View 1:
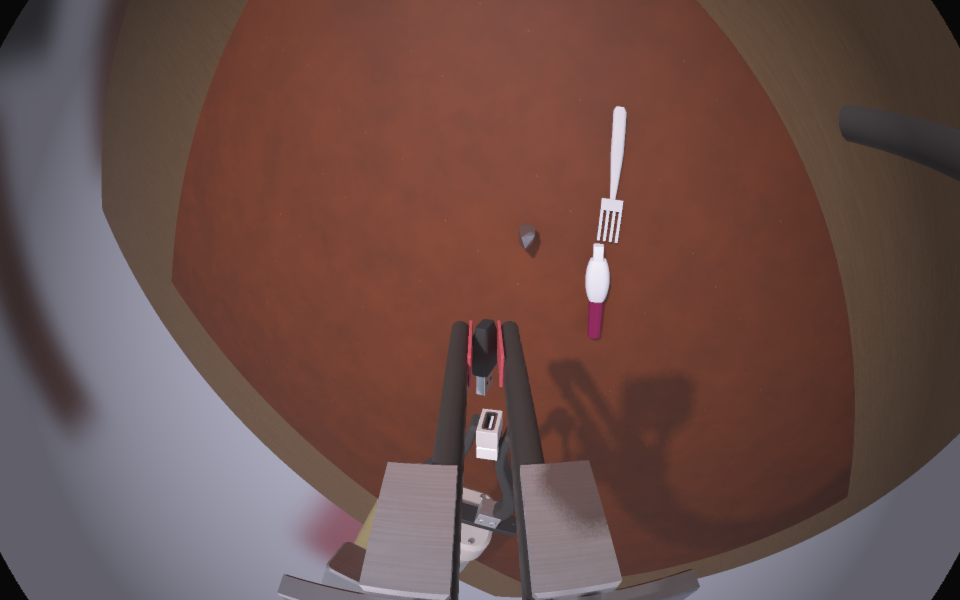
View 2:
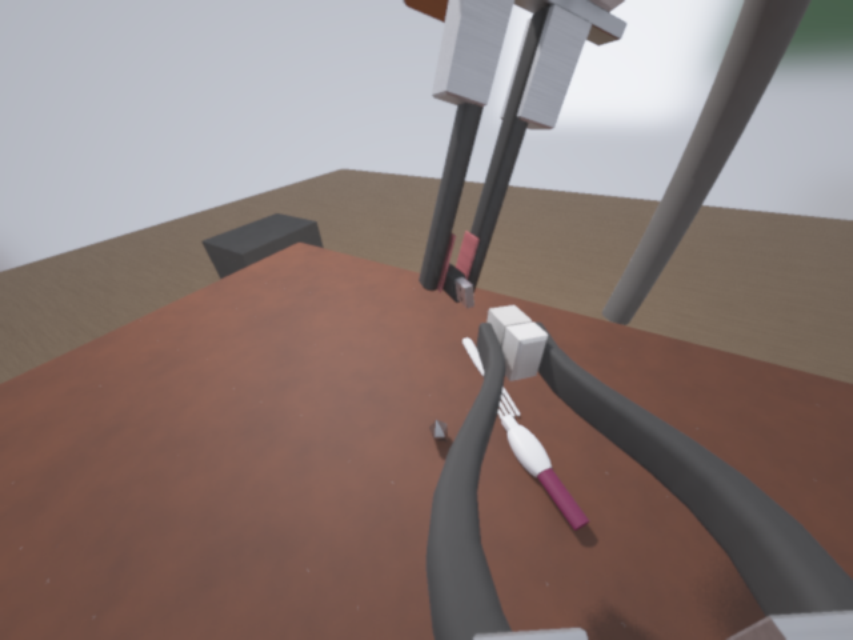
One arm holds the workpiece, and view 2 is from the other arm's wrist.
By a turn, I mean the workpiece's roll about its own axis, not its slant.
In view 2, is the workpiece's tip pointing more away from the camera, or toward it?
toward

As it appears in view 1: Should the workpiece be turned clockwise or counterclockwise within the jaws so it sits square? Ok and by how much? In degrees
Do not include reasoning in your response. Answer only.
counterclockwise, 22 deg
